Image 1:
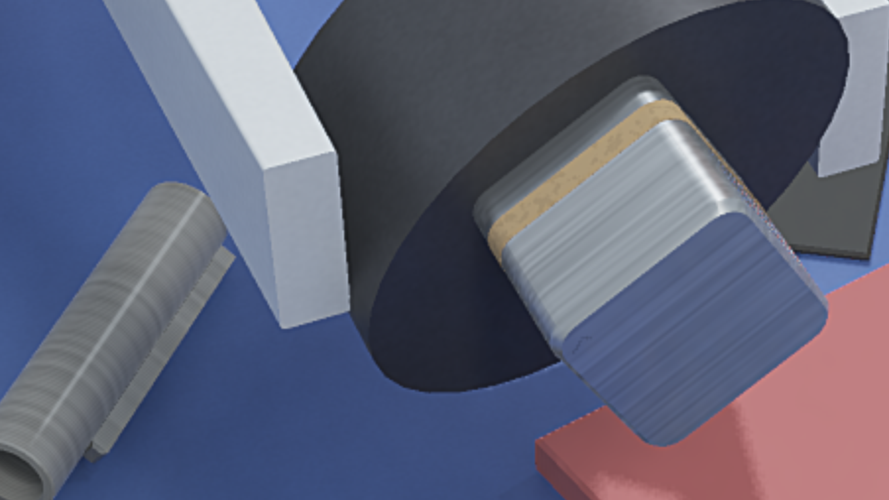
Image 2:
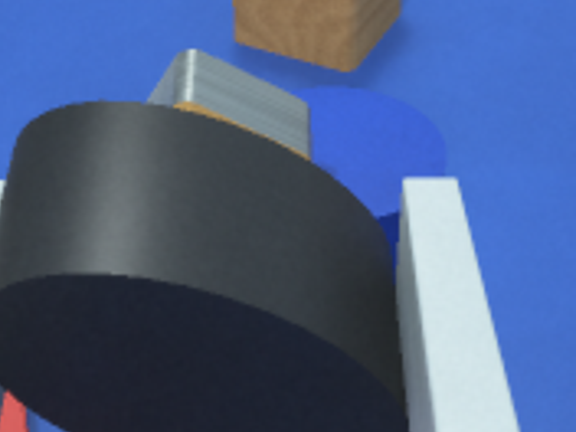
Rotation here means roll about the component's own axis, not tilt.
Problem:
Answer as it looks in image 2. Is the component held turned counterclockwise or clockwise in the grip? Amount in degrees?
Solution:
30.6° clockwise
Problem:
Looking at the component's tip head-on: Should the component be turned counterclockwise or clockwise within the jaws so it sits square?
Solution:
clockwise
